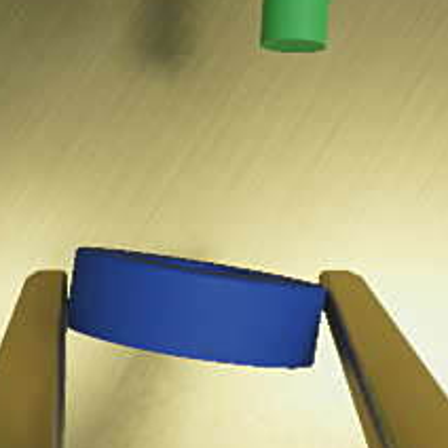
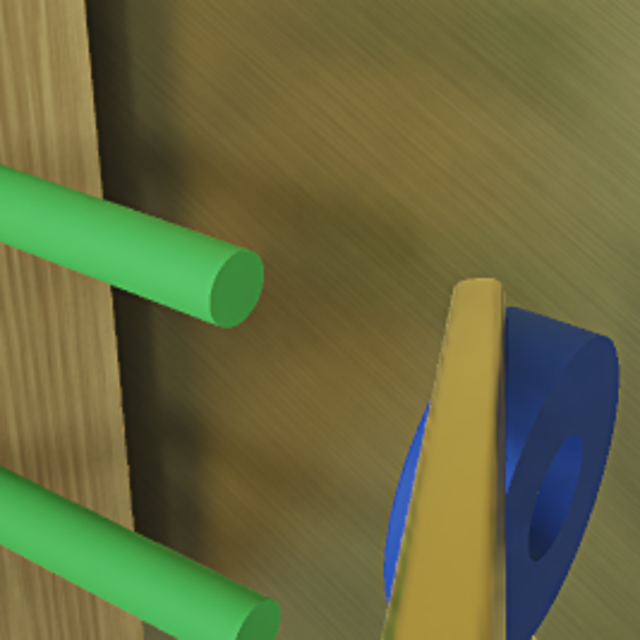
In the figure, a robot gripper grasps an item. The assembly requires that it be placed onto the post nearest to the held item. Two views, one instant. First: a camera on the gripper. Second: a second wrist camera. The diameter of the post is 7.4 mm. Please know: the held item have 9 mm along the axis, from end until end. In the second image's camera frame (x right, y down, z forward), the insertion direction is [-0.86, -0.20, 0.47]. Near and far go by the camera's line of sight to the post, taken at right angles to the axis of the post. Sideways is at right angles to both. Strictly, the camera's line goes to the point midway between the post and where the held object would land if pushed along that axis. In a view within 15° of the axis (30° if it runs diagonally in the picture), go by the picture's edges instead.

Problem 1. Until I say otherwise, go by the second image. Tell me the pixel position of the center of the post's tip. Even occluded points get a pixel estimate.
[237, 288]
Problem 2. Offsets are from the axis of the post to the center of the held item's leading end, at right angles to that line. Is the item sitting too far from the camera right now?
Yes
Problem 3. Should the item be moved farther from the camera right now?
No
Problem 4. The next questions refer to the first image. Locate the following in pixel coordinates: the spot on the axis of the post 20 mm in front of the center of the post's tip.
[280, 224]
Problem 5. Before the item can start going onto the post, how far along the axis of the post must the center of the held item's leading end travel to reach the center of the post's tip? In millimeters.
25.4 mm
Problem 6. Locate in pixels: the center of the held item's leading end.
[200, 266]
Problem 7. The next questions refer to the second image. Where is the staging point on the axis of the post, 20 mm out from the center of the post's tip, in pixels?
[416, 354]
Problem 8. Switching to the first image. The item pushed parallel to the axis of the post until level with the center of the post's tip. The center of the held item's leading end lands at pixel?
[217, 38]
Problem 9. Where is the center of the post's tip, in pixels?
[292, 46]
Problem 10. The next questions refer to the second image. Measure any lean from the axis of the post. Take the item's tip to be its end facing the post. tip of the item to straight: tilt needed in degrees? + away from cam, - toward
+7°
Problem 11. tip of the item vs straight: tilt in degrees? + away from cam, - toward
-7°
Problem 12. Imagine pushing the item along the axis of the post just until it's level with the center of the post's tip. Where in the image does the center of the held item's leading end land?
[238, 371]
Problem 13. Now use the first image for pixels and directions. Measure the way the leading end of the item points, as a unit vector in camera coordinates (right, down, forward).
[0.15, -0.99, -0.05]
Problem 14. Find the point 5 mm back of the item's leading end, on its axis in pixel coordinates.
[193, 310]
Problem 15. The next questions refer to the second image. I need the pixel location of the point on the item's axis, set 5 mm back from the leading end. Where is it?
[517, 482]
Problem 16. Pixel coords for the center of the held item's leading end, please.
[464, 462]
